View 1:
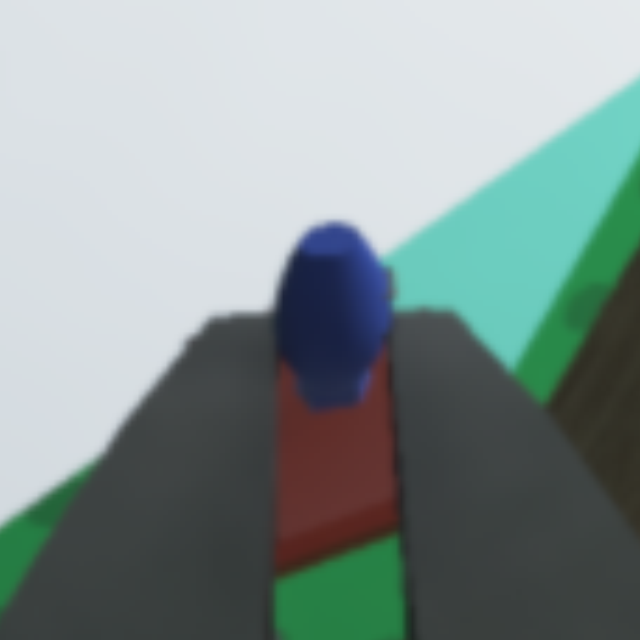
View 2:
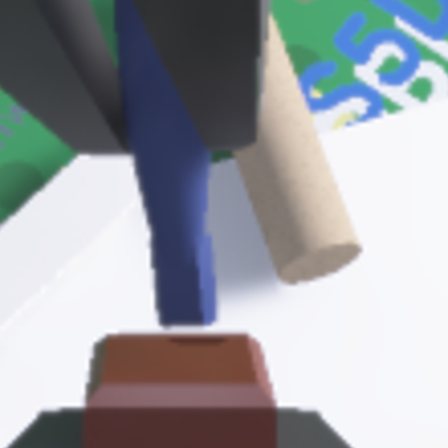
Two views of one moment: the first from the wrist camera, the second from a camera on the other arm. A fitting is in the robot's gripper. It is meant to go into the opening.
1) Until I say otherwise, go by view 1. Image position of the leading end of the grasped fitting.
(333, 398)
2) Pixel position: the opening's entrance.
(324, 344)
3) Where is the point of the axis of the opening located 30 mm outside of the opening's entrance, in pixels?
(356, 250)
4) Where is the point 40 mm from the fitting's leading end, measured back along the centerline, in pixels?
(330, 273)
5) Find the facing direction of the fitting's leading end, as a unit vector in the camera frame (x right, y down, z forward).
[0.00, 0.34, 0.94]
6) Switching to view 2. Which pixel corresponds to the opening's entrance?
(198, 341)
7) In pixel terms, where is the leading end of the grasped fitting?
(186, 326)
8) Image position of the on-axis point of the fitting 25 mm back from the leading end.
(163, 83)
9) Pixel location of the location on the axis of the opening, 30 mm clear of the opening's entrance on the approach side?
(198, 61)
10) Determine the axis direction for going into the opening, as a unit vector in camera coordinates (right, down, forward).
[0.00, 0.96, 0.27]
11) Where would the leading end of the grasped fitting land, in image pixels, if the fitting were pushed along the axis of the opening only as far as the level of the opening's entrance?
(186, 356)
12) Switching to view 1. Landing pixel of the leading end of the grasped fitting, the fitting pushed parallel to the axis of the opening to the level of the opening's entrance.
(330, 406)
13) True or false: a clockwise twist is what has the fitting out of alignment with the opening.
True
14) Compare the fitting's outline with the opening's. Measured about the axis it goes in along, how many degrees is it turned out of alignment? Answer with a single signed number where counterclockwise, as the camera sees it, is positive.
-12 degrees
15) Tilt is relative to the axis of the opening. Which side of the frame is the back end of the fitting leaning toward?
Left
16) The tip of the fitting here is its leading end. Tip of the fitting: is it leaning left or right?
Right.
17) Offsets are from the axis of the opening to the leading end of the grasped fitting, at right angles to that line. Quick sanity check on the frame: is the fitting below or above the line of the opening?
Below
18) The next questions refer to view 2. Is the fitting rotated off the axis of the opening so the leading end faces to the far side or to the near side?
near side
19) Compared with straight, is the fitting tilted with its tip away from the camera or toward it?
It's tilted with its tip toward the camera.
